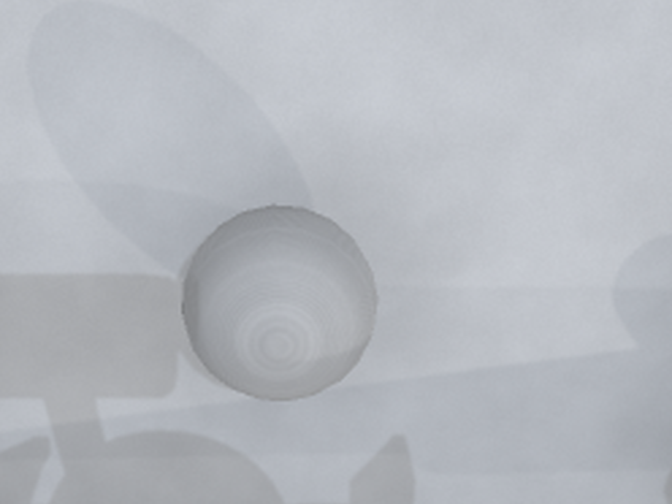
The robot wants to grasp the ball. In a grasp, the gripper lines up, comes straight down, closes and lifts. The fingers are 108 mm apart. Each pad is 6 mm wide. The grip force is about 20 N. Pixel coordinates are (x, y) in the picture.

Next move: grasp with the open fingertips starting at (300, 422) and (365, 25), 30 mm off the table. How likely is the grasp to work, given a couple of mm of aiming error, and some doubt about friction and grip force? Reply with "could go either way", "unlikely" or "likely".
could go either way
